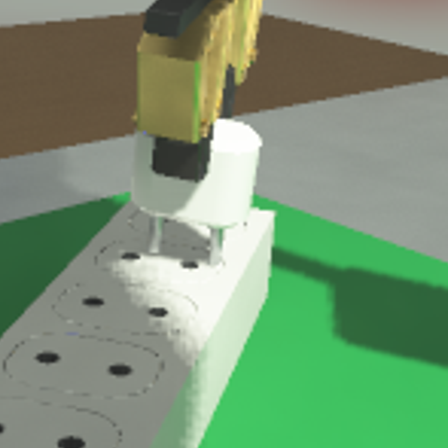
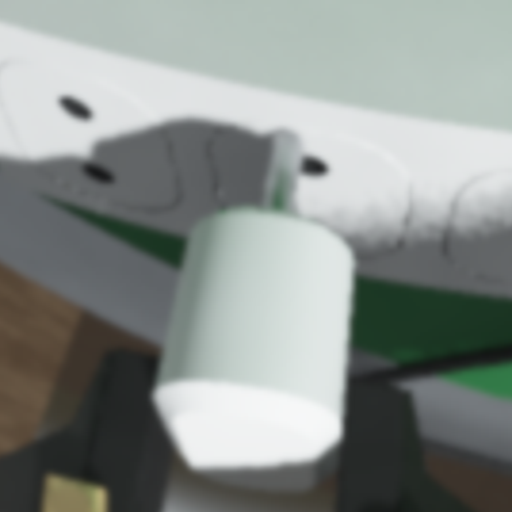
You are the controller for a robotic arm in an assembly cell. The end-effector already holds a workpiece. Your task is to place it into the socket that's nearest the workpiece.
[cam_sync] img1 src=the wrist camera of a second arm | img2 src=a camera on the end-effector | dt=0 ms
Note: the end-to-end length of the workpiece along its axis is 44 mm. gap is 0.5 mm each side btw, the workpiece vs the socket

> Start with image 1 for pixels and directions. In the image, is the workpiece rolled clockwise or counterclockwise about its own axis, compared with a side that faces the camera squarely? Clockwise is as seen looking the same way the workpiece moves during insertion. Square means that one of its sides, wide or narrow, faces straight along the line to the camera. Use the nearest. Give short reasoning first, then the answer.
Across its tip, its midline runs from (147, 249) to (219, 265)
Square to the camera, that would run from (146, 252) to (220, 262)
So it's rolled about 11° clockwise
Answer: clockwise

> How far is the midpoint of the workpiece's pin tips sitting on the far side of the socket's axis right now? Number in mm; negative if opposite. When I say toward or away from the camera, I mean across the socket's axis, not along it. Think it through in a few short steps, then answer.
Image 1: tip at (183, 257), socket at (159, 260)
Image 2: tip at (289, 177), socket at (309, 197)
Let g be the gap along the axis, d the offset away from image 1's camera, and s the offset to the right in image 1
s ≈ 7.2 mm
In image 1 it looks 1.4 mm out along the axis: 0.93 g + 0.37 d = 1.4
In image 2 it looks -3.5 mm across the axis (right is positive): -0.94 d - 0.35 s = -3.5
Solving: g = 1.1 mm, d = 1.0 mm
Answer: 1.0

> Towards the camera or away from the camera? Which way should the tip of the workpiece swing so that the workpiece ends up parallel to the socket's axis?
towards

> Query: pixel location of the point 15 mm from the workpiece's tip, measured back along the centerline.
(188, 214)

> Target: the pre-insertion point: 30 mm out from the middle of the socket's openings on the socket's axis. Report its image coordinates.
(164, 167)

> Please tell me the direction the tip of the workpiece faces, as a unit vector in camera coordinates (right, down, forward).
[-0.10, 0.86, 0.50]

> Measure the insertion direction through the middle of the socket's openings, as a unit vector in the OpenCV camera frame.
[-0.05, 0.92, 0.40]

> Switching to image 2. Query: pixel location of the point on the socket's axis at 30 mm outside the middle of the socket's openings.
(264, 372)

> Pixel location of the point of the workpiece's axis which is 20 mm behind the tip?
(271, 293)

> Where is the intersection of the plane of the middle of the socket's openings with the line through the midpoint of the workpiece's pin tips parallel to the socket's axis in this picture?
(291, 171)

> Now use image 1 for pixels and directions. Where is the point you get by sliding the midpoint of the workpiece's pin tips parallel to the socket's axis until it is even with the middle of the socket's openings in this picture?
(182, 260)

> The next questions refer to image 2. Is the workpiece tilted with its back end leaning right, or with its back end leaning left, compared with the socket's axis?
right

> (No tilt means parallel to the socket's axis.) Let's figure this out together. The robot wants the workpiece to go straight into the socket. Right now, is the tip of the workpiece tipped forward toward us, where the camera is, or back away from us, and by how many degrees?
Back away from us, 5 degrees.

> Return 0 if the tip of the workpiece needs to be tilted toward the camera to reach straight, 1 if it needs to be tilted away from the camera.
0
